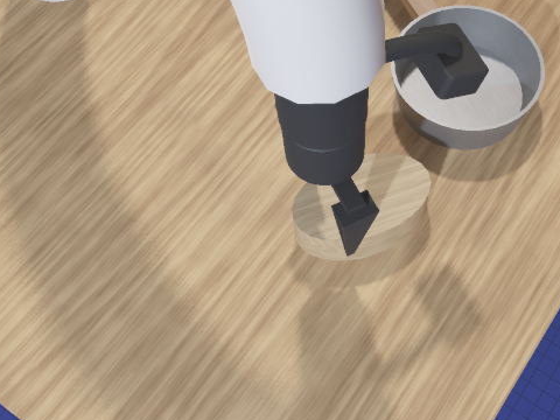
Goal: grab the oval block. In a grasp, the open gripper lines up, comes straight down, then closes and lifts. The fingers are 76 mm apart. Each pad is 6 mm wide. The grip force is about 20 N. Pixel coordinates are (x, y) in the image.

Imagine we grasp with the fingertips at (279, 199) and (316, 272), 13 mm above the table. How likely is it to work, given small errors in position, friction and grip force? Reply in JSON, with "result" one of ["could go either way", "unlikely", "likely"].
{"result": "unlikely"}
